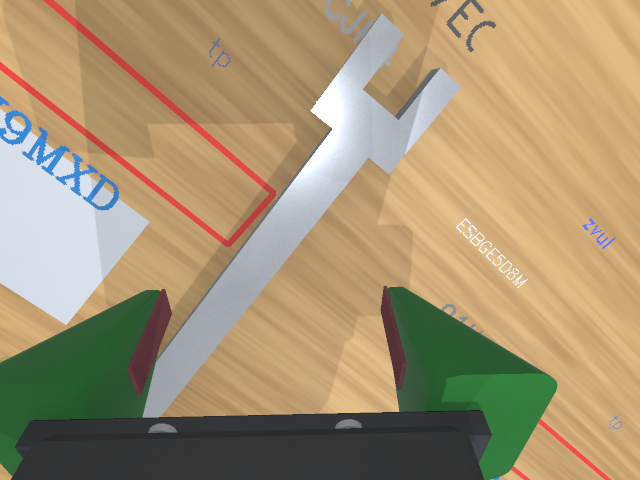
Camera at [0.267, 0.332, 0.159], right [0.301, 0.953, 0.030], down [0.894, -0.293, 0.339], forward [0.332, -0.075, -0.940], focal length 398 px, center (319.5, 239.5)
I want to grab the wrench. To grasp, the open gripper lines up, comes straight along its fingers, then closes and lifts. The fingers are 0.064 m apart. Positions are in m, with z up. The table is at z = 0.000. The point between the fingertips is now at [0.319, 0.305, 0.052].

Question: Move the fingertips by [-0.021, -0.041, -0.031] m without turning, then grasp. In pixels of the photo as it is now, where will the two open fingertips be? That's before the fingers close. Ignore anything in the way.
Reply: [68, 243] and [245, 241]

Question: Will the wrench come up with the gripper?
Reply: No
